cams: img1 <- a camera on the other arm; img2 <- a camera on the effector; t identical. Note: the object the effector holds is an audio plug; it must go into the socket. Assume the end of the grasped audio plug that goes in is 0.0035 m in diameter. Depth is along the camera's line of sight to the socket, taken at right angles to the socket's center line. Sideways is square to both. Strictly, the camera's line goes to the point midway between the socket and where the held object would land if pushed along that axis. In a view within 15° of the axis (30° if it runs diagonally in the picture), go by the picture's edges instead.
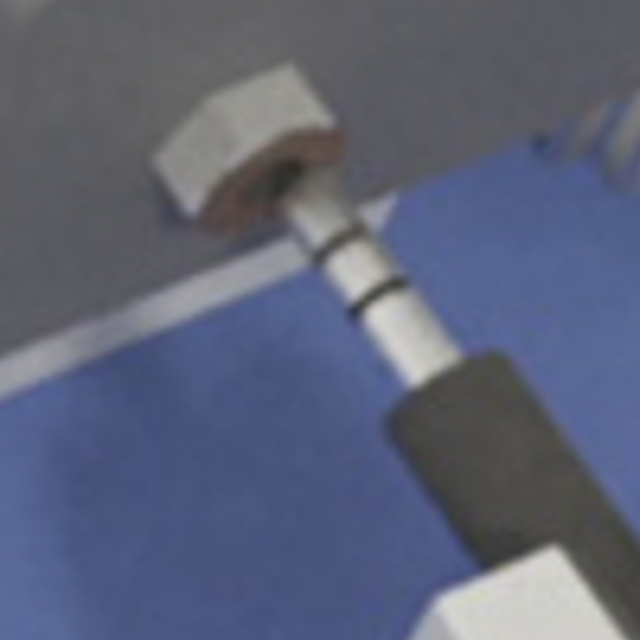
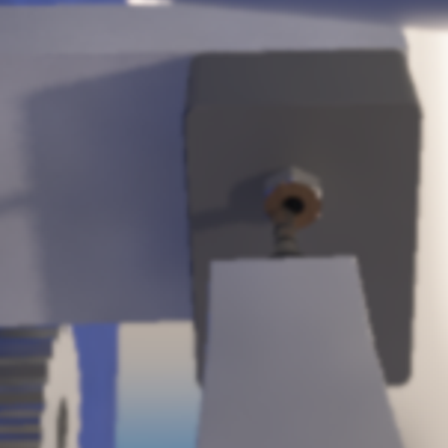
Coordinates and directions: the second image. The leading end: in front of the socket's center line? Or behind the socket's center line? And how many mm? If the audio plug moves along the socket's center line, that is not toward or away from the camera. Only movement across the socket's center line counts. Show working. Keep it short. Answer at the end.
The second image: leading end at (284, 216), socket at (292, 205)
The first image: leading end at (297, 184), socket at (270, 180)
Let g be the gap along the axis, d the offset away from the second image's camera, and s the offset to the right in the second image
s ≈ -1.5 mm
In the second image it looks 1.6 mm out along the axis: 0.55 g + 0.83 d + 0.01 s = 1.6
In the first image it looks 1.0 mm out along the axis: 0.93 g + 0.17 d - 0.34 s = 1.0
Solving: g = 0.2 mm, d = 1.8 mm
Final answer: 1.8 mm behind
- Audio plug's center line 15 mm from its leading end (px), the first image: (454, 407)
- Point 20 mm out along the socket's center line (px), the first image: (486, 485)
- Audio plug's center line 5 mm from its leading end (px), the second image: (285, 235)
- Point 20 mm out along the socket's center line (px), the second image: (298, 286)
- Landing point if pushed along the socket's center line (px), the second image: (284, 216)
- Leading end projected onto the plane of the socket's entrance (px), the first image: (295, 181)
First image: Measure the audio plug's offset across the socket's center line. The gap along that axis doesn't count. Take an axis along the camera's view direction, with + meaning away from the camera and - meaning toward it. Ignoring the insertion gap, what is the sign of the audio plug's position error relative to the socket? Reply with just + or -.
+
